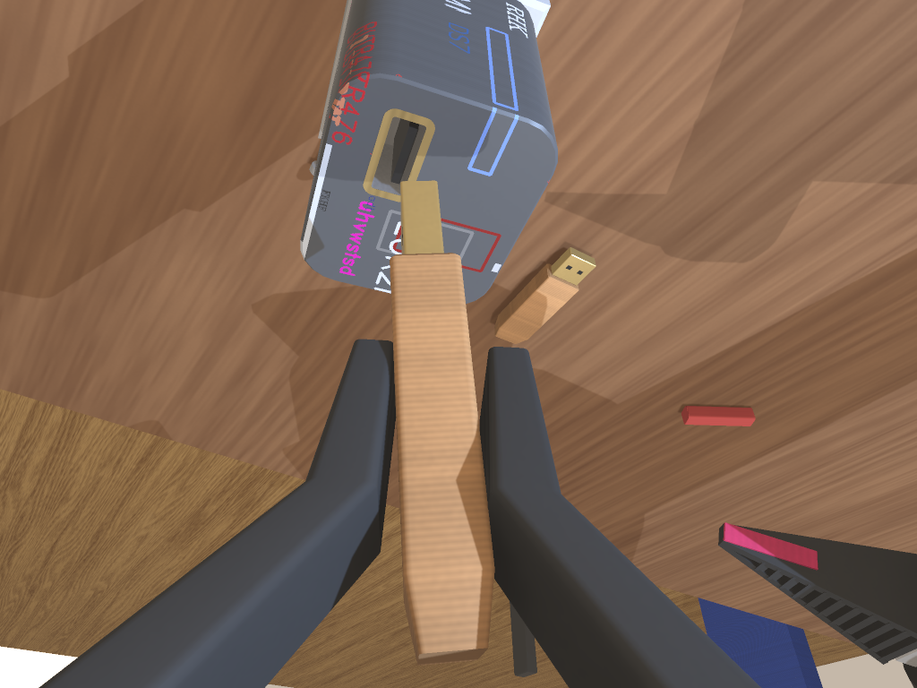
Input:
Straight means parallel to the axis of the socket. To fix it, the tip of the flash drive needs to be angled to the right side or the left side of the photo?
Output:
It needs to be angled to the right side.
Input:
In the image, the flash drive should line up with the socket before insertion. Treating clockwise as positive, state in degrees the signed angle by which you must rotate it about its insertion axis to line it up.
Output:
+16°
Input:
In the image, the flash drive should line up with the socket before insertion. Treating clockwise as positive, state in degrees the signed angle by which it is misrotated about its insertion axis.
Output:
-16°
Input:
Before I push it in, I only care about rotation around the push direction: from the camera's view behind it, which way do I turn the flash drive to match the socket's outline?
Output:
Clockwise
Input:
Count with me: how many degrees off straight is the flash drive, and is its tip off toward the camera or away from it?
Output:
9 degrees, toward the camera.
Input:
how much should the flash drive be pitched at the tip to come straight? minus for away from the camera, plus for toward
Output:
-9°
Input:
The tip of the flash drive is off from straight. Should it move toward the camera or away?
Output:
away
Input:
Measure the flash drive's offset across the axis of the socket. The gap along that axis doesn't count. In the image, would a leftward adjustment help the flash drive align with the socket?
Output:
Yes
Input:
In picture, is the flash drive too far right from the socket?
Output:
Yes
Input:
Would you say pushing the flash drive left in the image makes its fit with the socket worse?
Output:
No
